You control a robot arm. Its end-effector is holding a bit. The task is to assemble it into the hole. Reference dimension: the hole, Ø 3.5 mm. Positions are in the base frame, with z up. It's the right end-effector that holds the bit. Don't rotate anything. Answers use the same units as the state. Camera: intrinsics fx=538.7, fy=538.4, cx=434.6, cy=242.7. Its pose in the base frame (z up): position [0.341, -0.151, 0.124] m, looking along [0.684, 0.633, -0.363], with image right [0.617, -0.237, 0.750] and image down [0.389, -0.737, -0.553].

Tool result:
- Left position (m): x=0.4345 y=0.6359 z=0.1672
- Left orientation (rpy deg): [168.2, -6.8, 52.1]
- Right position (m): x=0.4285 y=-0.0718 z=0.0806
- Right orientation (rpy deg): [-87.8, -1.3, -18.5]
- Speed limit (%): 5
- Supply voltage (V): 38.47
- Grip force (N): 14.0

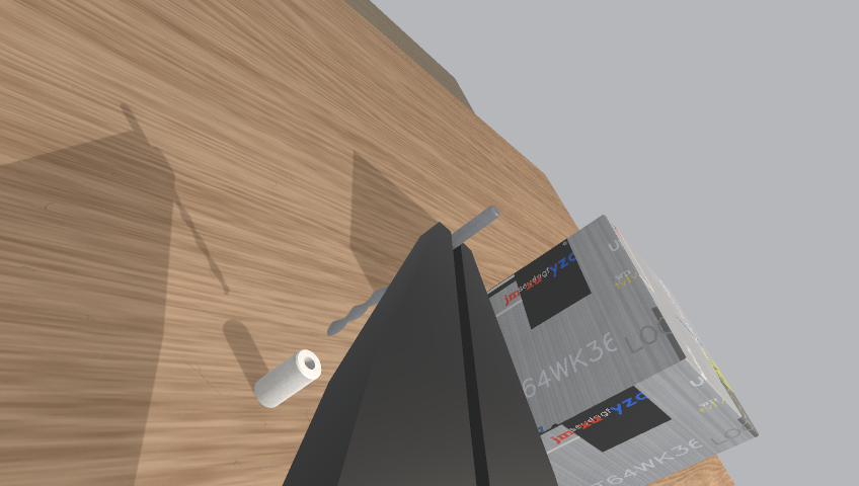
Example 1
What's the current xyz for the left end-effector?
x=0.4345 y=0.6359 z=0.1672
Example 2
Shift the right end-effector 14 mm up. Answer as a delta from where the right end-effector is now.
x=0.0000 y=0.0000 z=0.0140
